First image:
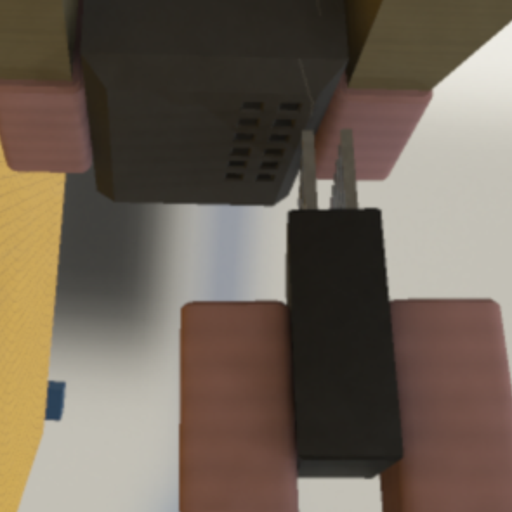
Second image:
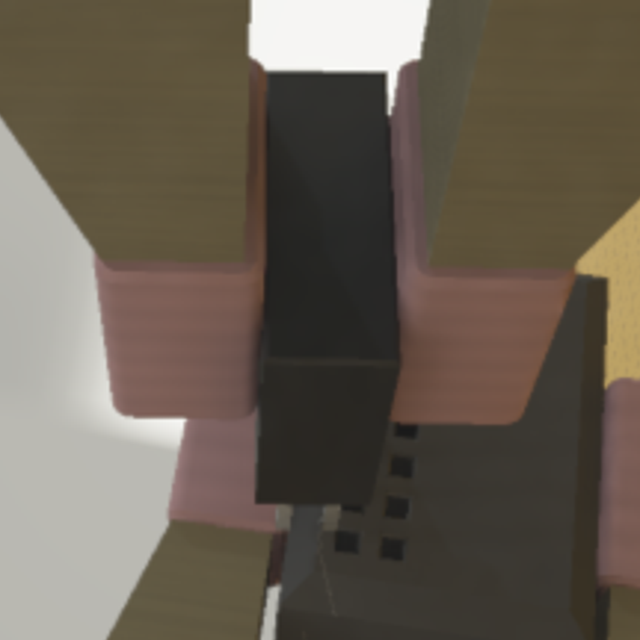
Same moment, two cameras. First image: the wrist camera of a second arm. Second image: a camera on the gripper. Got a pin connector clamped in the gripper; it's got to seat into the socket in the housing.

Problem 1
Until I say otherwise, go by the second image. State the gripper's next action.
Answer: Roll the pin connector 8° clockwise, as seen from its back end. Move the pin connector 6.3 mm to the right. Then slide it straight in.

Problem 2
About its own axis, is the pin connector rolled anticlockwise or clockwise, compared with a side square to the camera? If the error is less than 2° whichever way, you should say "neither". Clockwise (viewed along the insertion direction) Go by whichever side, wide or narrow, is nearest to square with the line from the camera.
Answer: anticlockwise

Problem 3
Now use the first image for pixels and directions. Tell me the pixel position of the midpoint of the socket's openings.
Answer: (259, 145)

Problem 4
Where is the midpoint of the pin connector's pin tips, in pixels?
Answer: (322, 168)

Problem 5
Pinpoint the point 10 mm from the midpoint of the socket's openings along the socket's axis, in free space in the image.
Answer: (262, 238)

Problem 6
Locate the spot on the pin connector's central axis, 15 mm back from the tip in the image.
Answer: (331, 314)

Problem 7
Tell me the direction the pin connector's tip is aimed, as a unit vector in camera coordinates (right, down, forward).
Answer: [0.02, -0.91, 0.42]

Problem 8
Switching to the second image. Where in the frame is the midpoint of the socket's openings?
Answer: (382, 442)

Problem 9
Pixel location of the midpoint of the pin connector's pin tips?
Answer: (304, 420)

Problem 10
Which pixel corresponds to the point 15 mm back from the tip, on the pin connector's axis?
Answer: (316, 322)

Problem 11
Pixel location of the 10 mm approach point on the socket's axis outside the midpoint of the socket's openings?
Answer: (395, 383)

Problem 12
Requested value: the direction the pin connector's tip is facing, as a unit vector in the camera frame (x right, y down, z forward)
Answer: [-0.02, 0.49, 0.87]

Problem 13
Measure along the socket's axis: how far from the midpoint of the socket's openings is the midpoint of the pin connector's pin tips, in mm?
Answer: 2.5 mm

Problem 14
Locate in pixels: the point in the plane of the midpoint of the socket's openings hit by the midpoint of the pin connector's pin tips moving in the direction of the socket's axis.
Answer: (303, 434)

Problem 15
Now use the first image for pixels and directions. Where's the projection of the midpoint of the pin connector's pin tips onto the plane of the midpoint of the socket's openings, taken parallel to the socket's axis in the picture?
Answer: (320, 146)

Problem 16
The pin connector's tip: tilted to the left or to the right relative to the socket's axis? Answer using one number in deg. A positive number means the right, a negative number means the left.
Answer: 0

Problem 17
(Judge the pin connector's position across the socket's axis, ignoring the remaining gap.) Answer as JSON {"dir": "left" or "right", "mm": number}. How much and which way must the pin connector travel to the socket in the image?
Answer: {"dir": "left", "mm": 6.3}

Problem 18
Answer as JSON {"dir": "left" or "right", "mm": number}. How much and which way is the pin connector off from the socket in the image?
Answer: {"dir": "right", "mm": 6.3}
